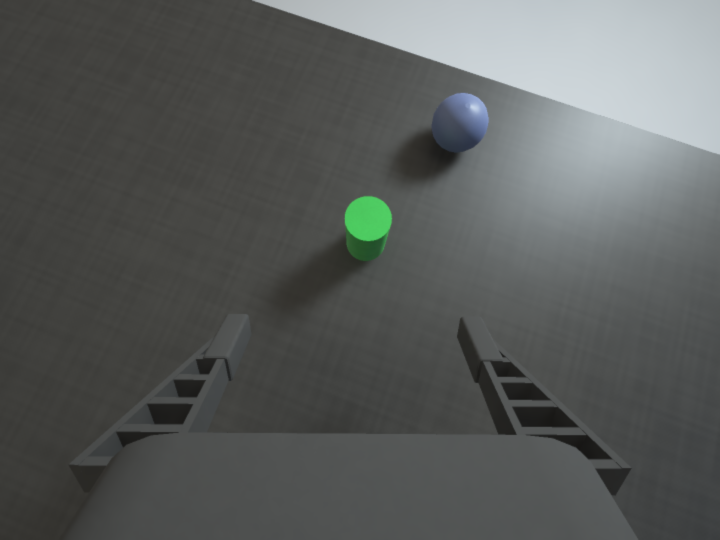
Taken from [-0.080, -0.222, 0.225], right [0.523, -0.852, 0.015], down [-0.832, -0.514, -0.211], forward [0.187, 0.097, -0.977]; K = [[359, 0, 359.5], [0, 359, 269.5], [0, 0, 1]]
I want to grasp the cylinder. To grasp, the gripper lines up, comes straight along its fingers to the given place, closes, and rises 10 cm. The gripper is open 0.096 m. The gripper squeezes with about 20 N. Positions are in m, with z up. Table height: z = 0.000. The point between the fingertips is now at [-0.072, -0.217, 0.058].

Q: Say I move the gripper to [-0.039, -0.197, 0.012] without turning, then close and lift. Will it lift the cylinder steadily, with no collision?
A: No
